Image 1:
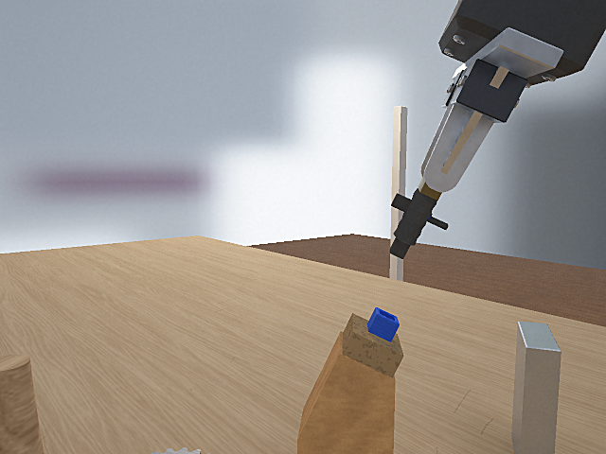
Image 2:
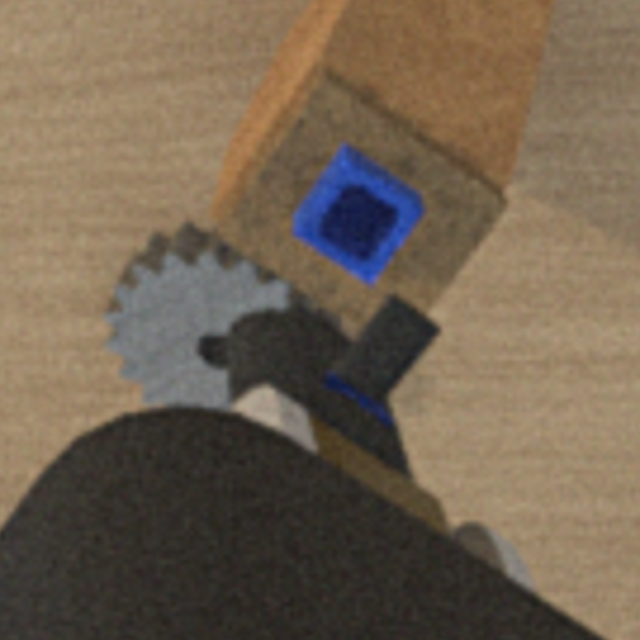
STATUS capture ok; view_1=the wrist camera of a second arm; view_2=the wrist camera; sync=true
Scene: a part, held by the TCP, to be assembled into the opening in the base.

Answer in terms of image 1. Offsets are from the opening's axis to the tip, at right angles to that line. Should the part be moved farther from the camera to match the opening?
No

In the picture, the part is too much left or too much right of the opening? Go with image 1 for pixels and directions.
Too much left

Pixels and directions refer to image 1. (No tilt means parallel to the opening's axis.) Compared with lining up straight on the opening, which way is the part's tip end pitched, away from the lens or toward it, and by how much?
Away from the lens, 6.6°

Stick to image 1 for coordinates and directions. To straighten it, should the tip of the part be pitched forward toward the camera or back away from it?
The tip should be pitched forward toward the camera.

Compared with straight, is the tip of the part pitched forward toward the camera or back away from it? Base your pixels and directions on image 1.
The tip is pitched back away from the camera.
